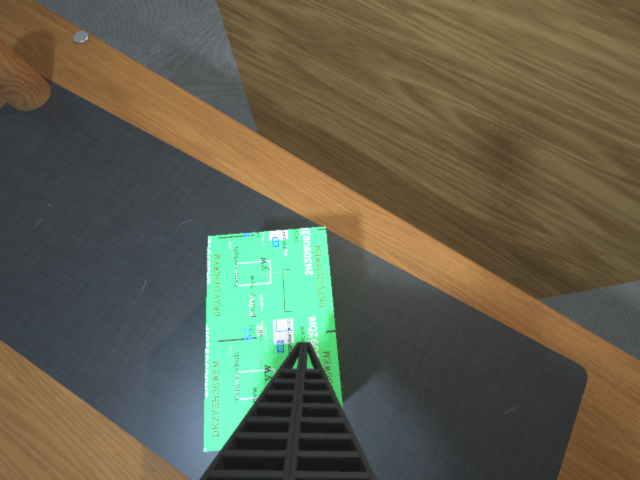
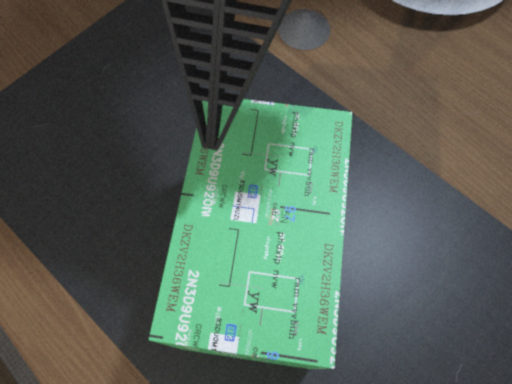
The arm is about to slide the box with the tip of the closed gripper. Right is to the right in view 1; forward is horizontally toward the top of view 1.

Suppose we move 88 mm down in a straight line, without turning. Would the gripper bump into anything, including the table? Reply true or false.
true
